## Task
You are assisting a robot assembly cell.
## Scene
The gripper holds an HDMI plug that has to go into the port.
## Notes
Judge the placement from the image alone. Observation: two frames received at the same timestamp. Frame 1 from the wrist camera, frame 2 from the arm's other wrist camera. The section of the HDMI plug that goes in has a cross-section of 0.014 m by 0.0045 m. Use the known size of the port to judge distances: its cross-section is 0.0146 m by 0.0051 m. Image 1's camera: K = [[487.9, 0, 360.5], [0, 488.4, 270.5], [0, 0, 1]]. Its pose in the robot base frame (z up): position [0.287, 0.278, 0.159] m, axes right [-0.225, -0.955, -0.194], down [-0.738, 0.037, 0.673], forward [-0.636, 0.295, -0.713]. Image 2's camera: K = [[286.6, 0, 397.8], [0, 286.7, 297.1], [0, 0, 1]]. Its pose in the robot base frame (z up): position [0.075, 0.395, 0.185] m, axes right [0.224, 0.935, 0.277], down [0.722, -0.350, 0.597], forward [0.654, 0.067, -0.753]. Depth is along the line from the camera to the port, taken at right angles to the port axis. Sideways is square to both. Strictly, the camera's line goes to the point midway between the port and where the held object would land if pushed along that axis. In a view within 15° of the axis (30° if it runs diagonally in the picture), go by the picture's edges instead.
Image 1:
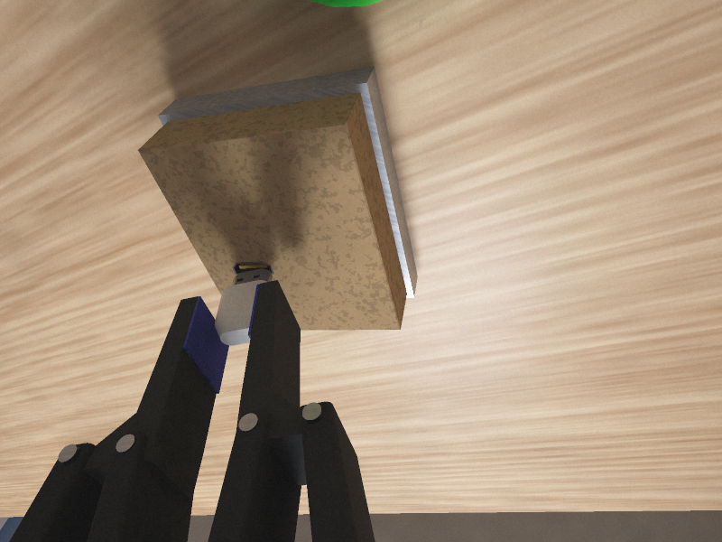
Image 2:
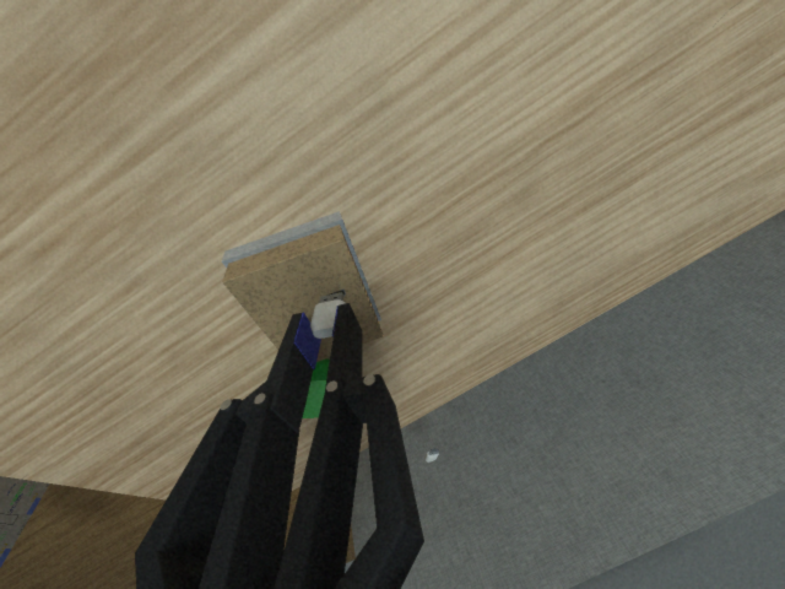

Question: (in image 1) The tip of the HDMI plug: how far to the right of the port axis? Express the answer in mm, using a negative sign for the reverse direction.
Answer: 1.2

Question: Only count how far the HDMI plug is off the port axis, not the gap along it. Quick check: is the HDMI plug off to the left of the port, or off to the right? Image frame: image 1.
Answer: It's off to the right.

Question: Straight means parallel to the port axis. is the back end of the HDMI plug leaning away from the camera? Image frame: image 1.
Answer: no

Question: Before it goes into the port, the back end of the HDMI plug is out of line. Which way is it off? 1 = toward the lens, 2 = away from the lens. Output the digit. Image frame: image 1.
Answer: 1

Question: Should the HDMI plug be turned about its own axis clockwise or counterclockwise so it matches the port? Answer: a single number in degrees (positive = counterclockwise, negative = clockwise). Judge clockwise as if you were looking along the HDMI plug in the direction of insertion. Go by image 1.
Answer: 0

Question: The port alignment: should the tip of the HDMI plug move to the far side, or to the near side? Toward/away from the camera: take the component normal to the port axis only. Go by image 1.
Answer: Near side

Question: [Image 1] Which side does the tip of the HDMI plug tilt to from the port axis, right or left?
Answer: Left

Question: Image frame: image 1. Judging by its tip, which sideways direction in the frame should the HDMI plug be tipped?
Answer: Right
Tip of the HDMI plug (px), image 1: [252, 274]
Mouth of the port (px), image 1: [252, 268]
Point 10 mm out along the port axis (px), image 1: [242, 287]
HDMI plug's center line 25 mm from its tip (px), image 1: [242, 325]
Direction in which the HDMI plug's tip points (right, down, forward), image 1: [-0.04, -0.65, 0.76]
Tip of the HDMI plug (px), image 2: [332, 296]
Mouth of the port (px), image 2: [333, 297]
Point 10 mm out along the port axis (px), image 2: [335, 307]
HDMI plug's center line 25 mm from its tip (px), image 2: [326, 326]
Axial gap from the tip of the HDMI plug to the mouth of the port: 1.8 mm
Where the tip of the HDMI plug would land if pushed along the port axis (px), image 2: [332, 295]
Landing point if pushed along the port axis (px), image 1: [253, 271]
